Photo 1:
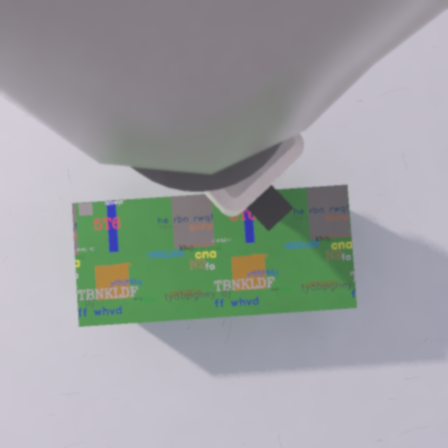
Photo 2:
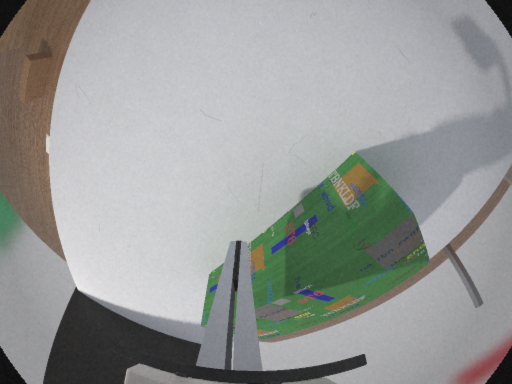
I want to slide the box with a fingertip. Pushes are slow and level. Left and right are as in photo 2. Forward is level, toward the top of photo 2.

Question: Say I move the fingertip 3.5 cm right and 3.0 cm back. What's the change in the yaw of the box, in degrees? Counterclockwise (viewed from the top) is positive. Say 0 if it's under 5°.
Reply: 0

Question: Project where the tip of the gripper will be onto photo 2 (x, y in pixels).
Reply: (288, 270)

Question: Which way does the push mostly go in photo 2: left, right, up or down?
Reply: right

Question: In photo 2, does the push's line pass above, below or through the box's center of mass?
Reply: Through it
